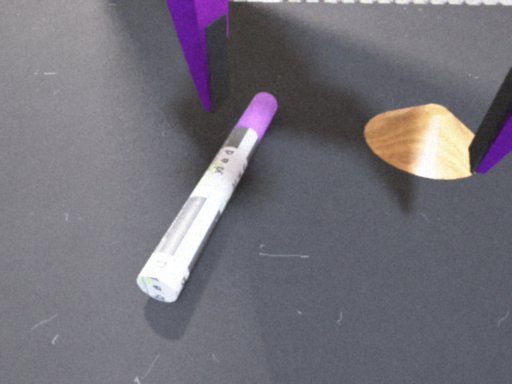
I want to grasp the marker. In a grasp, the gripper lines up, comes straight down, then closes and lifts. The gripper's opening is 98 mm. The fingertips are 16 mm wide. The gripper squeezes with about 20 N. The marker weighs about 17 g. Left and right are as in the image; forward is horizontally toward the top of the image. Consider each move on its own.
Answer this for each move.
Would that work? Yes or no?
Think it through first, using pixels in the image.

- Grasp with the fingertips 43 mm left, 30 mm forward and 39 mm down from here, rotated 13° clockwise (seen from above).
Open fingertips: [164, 129] and [314, 196]
Their height above the table: 6 mm
Way in: clear.
The fingers overlap it by 10 mm from their tips.
Width at the pads: 20 mm
Once gripped, the pads press on it head-on.
Weight: about 17 g
Center of mass: [225, 171], 12 mm horizontally from the middle of where it's gripped
The pads can hold that.
Answer: Yes

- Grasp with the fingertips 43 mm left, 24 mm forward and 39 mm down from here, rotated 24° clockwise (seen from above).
Open fingertips: [176, 127] and [304, 217]
Their height above the table: 6 mm
Way in: clear.
The fingers overlap it by 10 mm from their tips.
Width at the pads: 25 mm
Once gripped, the pads press on it head-on.
Weight: about 17 g
Center of mass: [225, 171], 7 mm horizontally from the middle of where it's gripped
The pads can hold that.
Answer: Yes

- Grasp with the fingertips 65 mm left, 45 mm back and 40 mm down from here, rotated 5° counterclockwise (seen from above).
Open fingertips: [54, 253] and [292, 317]
Their height above the table: 6 mm
Way in: clear.
The fingers overlap it by 10 mm from their tips.
Width at the pads: 15 mm
Once gripped, the pads press on it head-on.
Weight: about 17 g
Center of mass: [225, 171], 66 mm horizontally from the middle of where it's gripped
The pads can hold that.
Answer: Yes
